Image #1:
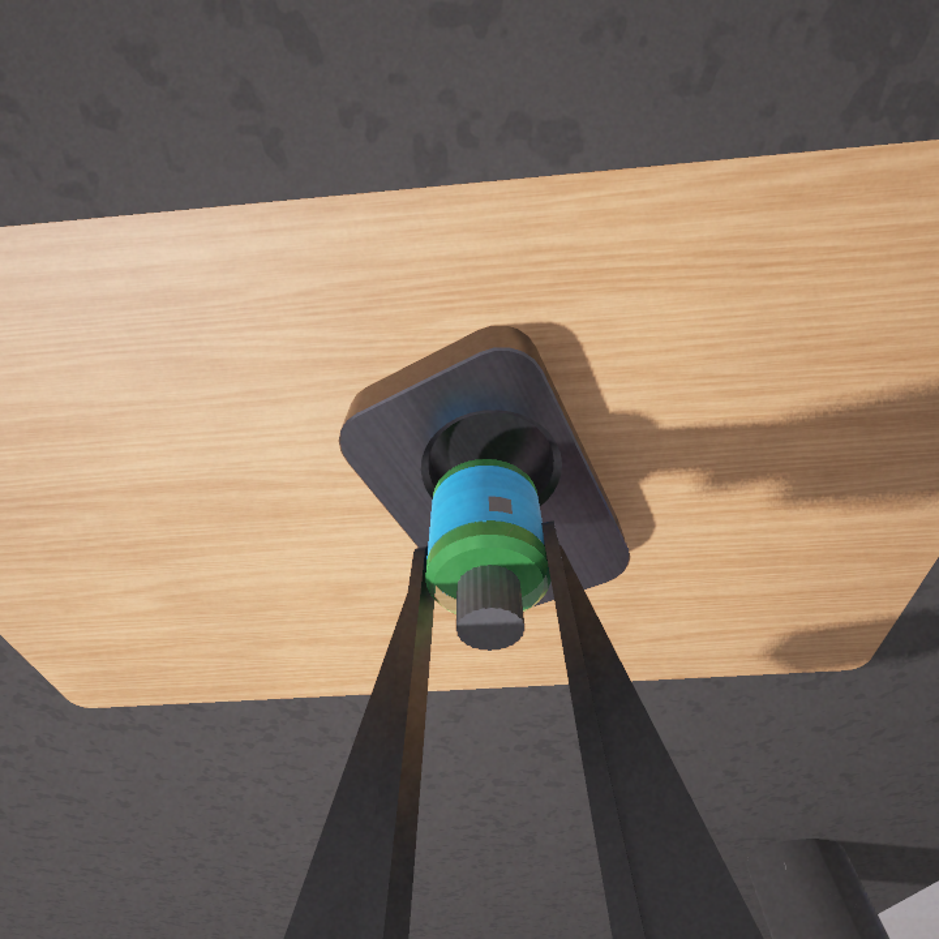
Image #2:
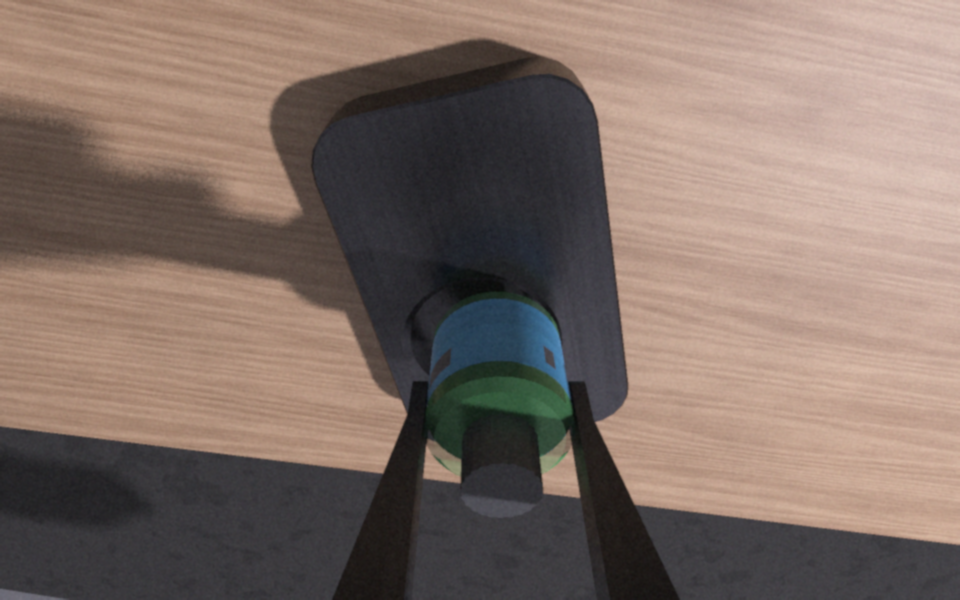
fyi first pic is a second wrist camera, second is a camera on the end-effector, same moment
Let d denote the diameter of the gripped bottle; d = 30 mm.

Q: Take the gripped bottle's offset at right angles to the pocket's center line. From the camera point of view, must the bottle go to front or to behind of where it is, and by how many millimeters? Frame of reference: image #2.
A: To behind, 5.4 mm

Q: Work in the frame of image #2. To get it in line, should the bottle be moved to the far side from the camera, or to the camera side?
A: To the far side from the camera, 5.4 mm.

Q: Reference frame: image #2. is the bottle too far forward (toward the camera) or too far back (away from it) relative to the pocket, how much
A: too far forward, 5.4 mm

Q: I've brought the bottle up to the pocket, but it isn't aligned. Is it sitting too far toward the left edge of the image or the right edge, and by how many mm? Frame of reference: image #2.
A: The right edge, 3.6 mm

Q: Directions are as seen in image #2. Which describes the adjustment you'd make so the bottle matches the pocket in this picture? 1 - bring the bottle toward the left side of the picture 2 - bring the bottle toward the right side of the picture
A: 1
